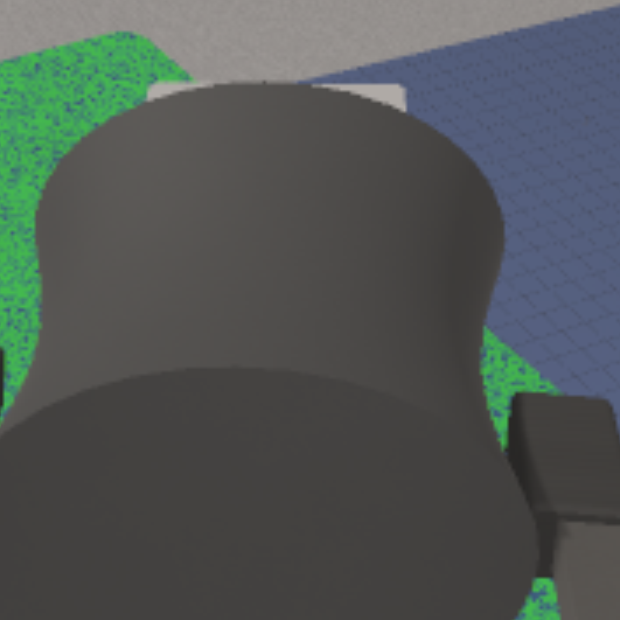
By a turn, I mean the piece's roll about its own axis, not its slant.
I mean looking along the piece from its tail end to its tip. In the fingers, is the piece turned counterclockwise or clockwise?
counterclockwise
